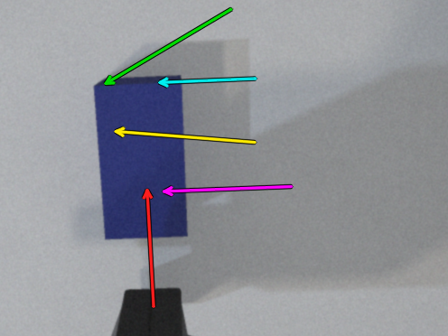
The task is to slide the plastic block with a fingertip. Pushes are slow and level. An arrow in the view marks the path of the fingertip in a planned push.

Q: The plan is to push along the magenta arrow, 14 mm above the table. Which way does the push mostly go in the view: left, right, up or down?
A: left

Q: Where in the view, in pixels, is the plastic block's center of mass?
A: [144, 154]

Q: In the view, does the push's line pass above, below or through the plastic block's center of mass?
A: Below it

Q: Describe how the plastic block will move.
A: It slides, and turns clockwise by about 30° (seen from above).
